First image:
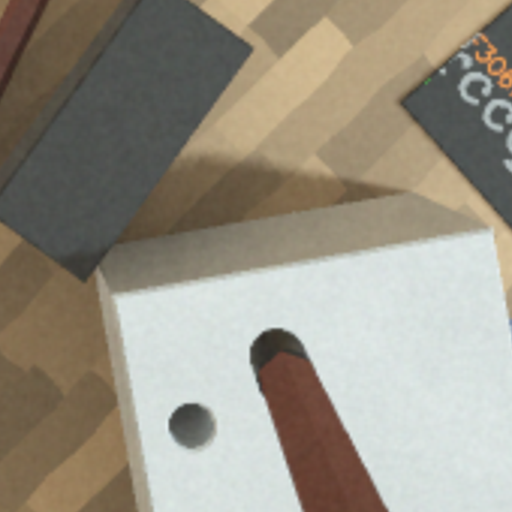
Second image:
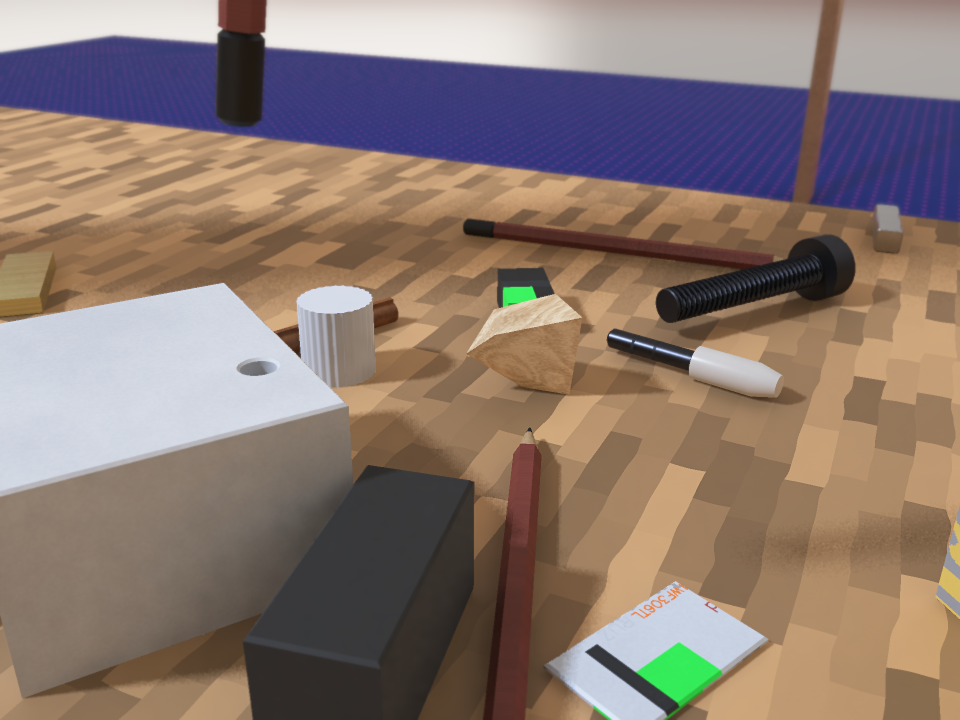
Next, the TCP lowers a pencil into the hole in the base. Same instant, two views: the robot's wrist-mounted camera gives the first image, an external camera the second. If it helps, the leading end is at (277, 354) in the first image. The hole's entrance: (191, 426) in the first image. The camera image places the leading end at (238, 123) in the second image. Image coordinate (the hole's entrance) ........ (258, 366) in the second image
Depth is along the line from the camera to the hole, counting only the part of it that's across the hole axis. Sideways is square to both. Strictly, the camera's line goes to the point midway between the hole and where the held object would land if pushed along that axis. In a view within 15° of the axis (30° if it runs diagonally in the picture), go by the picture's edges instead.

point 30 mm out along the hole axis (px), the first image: (223, 491)
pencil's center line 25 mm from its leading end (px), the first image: (297, 404)
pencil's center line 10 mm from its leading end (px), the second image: (240, 58)
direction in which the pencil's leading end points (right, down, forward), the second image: [-0.14, 0.90, 0.42]
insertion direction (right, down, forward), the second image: [-0.01, 0.90, 0.43]
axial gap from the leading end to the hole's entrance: 56 mm
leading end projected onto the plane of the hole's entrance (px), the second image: (269, 428)
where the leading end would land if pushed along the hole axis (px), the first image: (205, 267)
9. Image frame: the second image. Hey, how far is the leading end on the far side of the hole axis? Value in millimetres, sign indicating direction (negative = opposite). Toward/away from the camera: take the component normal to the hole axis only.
-27
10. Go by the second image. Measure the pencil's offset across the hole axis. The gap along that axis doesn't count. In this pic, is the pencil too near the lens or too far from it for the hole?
Too near
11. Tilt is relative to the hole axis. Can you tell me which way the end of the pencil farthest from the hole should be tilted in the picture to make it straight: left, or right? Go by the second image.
Left
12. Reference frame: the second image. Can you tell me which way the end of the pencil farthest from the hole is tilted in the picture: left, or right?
Right
